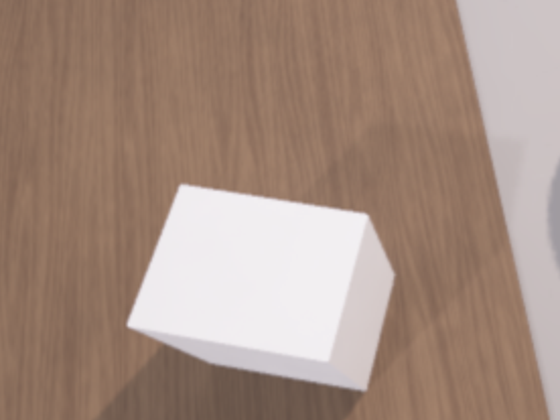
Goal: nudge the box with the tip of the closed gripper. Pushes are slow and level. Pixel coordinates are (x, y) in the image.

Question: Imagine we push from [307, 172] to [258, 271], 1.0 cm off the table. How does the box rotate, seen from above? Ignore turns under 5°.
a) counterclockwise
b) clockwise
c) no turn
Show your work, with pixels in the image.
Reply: In the image, it goes mostly down.
The center of mass is at [281, 296]. Projected to the push's height, it's at [297, 311].
The push's line passes left of the center of mass.
Pushing down, left of the center of mass, turns it counterclockwise.
Answer: a
